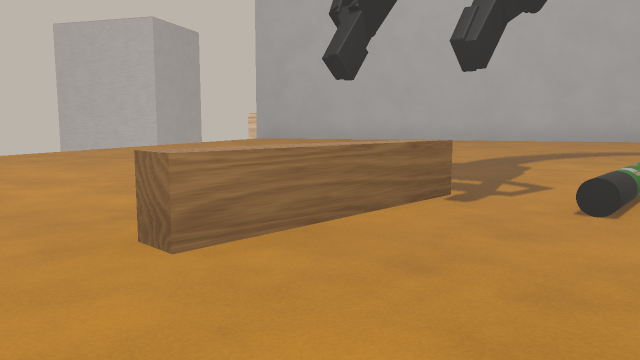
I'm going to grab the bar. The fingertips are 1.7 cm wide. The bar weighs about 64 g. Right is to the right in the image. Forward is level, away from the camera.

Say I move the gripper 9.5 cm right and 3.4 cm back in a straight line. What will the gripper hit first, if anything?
Nothing
